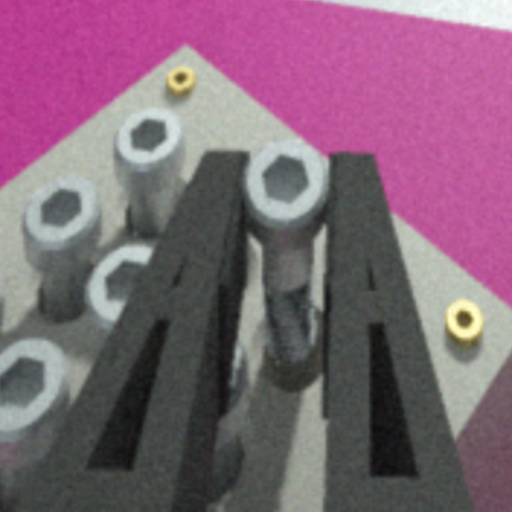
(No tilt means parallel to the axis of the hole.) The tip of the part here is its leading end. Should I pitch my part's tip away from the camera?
No.

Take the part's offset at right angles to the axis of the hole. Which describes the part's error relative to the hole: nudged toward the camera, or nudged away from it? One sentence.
It's nudged away from the camera.

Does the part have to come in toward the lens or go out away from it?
in

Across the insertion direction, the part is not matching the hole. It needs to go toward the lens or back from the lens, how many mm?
Toward the lens, 0.8 mm.
